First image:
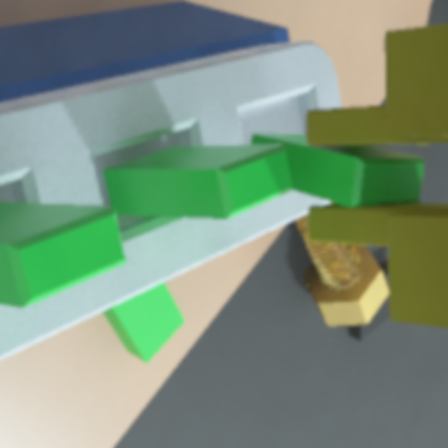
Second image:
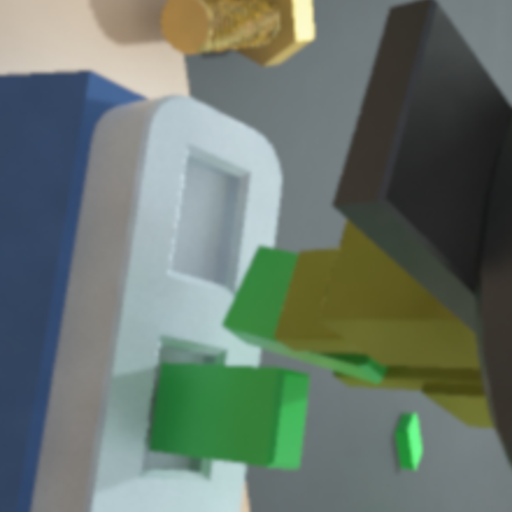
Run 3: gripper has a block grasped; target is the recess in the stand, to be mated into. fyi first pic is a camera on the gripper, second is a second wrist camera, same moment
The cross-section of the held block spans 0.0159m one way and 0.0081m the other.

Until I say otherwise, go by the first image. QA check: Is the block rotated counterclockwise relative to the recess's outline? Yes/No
No

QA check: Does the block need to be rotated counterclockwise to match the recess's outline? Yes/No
Yes

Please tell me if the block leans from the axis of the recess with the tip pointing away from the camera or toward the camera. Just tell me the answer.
away

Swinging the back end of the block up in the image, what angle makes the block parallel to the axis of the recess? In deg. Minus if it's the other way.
9

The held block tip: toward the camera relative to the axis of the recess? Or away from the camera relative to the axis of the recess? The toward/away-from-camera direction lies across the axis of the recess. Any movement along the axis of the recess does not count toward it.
toward

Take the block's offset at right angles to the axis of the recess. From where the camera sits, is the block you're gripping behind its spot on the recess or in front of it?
In front
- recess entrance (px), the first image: (285, 134)
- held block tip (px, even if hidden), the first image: (281, 154)
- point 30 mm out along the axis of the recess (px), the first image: (404, 129)
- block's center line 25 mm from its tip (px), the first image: (372, 177)
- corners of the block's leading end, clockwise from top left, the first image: (252, 137), (311, 138), (308, 170), (249, 171)
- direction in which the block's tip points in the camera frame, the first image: [-0.68, -0.16, 0.72]
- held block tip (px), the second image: (248, 293)
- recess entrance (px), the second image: (212, 221)
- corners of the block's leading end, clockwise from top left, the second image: (255, 250), (273, 266), (240, 335), (222, 322)
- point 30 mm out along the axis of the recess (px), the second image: (339, 208)
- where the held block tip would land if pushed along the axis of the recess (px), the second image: (206, 294)
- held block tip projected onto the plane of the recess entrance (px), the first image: (240, 155)

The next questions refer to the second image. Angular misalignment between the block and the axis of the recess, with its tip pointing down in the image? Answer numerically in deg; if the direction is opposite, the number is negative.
-13
